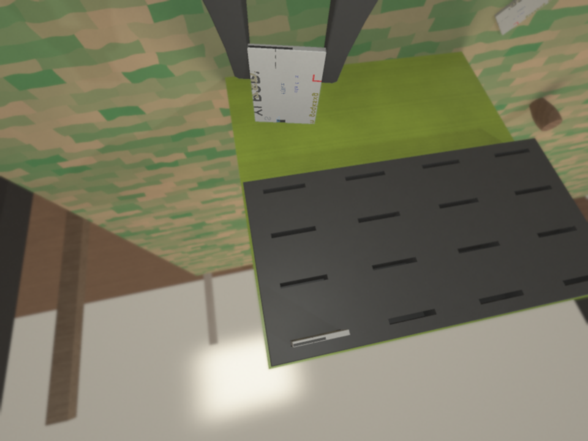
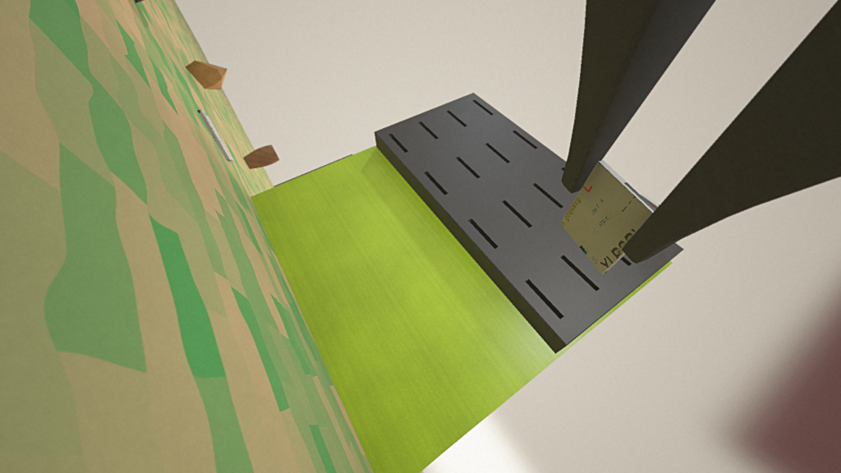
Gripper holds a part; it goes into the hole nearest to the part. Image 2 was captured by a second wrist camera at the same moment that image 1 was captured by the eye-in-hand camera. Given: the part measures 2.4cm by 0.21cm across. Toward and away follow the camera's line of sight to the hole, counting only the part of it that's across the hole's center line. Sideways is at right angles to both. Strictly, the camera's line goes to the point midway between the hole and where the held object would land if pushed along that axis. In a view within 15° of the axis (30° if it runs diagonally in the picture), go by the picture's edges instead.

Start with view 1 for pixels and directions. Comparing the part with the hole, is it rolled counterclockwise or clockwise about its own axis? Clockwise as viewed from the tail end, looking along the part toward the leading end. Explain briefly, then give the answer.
Across its leading end, its midline runs from (255, 119) to (314, 122)
Matched to the hole, that would run from (255, 124) to (313, 117)
So it's rolled about 12° clockwise
Final answer: clockwise
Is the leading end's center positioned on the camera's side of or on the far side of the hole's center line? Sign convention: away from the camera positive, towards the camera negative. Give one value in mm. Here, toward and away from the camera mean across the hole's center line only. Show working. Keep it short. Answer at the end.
View 1: leading end at (285, 120), hole at (284, 188)
View 2: leading end at (581, 246), hole at (543, 298)
Let g be the gap along the axis, d the offset away from view 1's camera, and s the offset to the right in view 1
s ≈ -0.4 mm
In view 1 it looks 27.6 mm out along the axis: 0.48 g + 0.88 d = 27.6
In view 2 it looks 23.7 mm out along the axis: 0.51 g - 0.79 d + 0.35 s = 23.7
Solving: g = 51.7 mm, d = 3.2 mm
Final answer: +3.2
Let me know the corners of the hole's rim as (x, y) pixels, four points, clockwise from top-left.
(262, 189), (304, 183), (305, 187), (263, 194)
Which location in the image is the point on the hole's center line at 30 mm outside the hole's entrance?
(285, 158)
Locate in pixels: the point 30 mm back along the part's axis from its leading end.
(286, 53)
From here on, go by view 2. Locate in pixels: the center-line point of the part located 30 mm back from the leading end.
(625, 191)
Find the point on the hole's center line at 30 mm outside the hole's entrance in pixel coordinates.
(565, 270)
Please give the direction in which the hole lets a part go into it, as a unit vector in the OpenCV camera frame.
[0.00, 0.57, 0.82]
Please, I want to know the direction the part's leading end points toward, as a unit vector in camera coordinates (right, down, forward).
[0.00, 0.57, 0.82]
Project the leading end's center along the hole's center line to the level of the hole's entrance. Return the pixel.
(538, 301)
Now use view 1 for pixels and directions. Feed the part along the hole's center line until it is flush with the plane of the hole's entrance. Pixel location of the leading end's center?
(283, 183)
